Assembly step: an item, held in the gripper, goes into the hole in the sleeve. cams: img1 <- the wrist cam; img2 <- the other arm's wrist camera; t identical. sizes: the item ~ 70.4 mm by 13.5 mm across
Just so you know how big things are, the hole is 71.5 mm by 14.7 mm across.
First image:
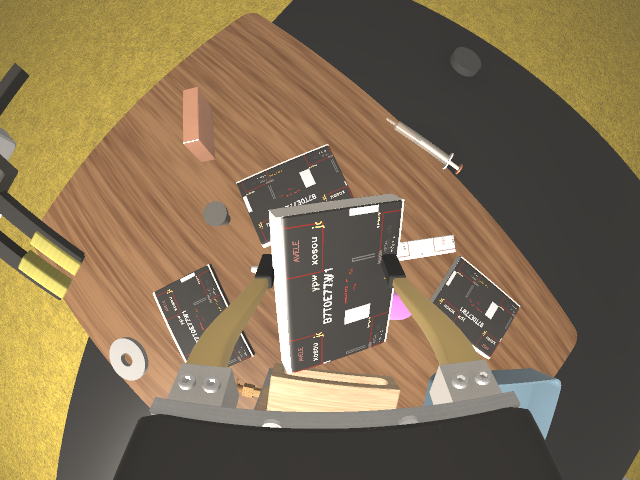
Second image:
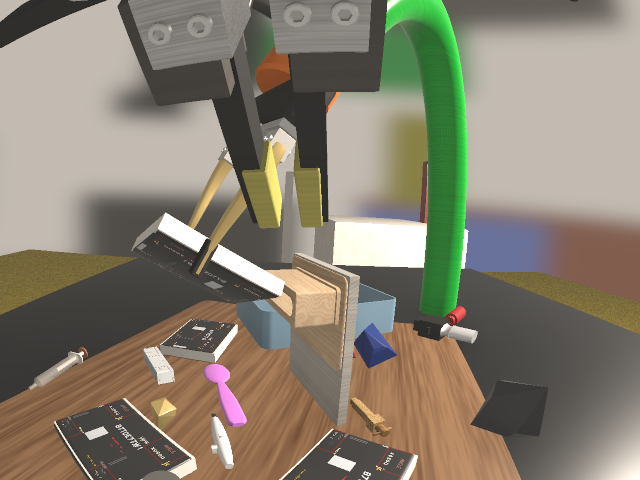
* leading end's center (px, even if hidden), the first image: x=336, y=351
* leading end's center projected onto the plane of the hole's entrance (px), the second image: x=278, y=292
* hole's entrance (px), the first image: x=336, y=377
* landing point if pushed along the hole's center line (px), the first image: x=332, y=378
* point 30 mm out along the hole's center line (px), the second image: x=241, y=297
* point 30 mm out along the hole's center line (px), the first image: x=343, y=334

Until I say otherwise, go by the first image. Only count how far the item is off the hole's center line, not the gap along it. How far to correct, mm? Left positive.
-2.4 mm

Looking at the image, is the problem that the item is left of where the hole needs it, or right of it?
It's left of it.
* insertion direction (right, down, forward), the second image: [0.90, 0.01, 0.43]
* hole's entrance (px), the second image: x=277, y=295
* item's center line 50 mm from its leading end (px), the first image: x=339, y=287

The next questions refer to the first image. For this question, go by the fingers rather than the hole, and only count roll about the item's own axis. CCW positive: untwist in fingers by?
-24°

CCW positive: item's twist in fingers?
+24°

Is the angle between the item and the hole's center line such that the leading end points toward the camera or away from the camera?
away

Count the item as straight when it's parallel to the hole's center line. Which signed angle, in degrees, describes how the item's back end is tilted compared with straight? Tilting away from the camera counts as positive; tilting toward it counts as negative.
-30°
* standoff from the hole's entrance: 19.0 mm

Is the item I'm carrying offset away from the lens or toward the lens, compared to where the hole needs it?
It's offset toward the lens.
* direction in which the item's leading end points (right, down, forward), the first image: [0.00, 0.91, 0.41]
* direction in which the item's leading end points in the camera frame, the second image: [0.69, 0.47, 0.55]

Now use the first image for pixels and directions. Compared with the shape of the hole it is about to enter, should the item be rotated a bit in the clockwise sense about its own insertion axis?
Yes

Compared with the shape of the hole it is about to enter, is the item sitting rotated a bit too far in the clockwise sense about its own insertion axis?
No
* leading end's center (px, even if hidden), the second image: x=255, y=293

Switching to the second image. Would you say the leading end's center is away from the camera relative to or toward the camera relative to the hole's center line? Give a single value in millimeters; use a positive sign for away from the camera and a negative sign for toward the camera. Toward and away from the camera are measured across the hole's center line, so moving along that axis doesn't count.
-3.9

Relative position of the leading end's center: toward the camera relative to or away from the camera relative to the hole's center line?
toward
